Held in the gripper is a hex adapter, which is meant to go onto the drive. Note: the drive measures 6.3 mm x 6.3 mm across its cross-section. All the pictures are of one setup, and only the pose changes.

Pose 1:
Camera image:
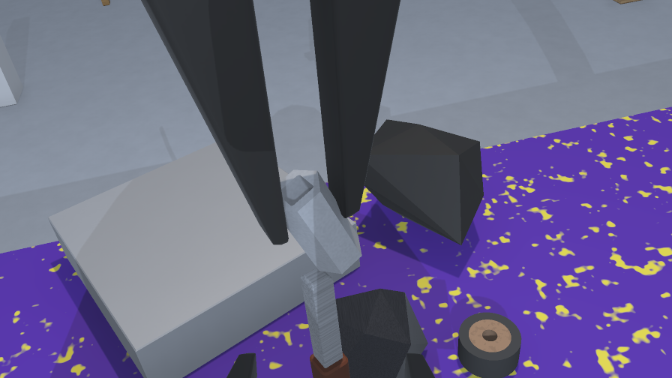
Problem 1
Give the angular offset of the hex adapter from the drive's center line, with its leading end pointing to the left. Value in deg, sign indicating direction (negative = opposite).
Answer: -19
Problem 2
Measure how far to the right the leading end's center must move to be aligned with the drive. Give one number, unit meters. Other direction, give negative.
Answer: -0.0066

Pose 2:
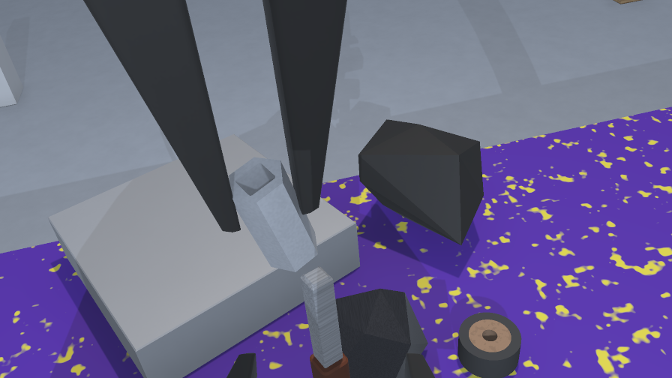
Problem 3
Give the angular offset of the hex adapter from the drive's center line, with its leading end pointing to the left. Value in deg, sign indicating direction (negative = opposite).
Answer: -12
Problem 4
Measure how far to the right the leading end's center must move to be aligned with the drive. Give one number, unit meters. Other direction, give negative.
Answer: 0.0044

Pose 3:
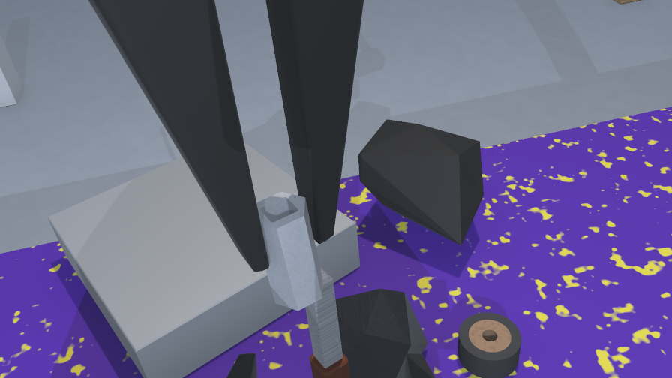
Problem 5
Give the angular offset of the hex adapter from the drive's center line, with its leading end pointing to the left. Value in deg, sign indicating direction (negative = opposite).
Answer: -3
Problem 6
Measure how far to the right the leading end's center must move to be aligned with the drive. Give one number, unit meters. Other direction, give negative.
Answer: 0.0047
